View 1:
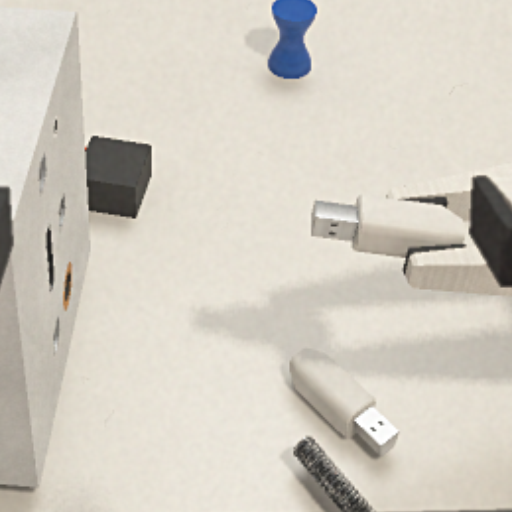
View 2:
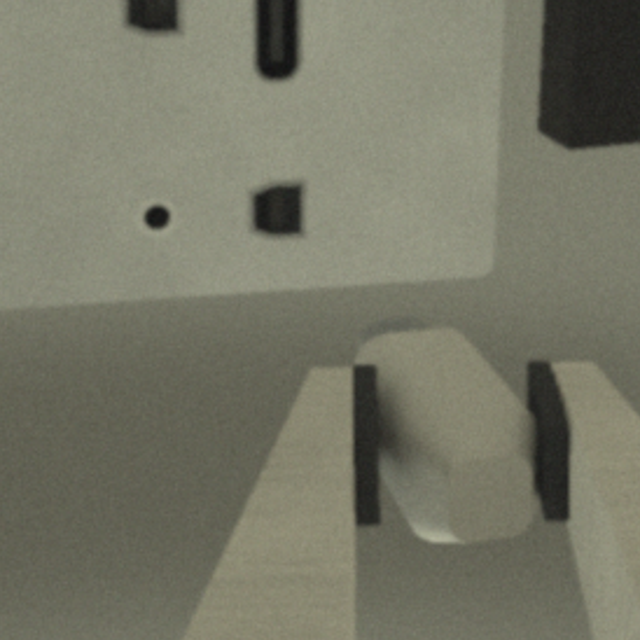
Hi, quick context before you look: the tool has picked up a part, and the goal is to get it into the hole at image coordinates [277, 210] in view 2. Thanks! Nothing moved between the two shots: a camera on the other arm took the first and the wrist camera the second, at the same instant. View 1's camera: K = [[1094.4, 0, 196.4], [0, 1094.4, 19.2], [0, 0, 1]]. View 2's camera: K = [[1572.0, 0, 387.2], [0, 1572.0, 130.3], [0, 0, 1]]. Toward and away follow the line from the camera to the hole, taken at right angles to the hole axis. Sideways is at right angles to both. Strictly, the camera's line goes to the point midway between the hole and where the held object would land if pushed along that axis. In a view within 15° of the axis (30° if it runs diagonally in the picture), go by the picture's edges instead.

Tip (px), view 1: (312, 216)
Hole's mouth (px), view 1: (42, 172)
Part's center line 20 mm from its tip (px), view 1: (384, 226)
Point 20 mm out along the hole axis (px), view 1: (113, 177)
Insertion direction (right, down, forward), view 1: [-1.00, -0.06, 0.06]
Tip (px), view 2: (388, 351)
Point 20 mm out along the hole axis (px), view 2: (298, 253)
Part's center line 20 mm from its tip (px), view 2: (431, 413)
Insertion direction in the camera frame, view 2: [-0.23, -0.28, 0.93]
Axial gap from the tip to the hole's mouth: 75.8 mm
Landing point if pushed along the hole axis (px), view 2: (281, 158)
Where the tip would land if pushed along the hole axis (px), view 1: (44, 197)
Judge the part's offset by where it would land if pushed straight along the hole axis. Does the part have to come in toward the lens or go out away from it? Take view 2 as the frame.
out
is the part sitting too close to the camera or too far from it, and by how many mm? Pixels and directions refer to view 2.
too close to the camera, 7.6 mm
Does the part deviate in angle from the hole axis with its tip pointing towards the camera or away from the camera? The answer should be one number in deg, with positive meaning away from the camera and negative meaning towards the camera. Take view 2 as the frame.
5
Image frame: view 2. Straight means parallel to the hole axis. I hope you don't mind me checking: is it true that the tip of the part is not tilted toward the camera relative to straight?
Yes
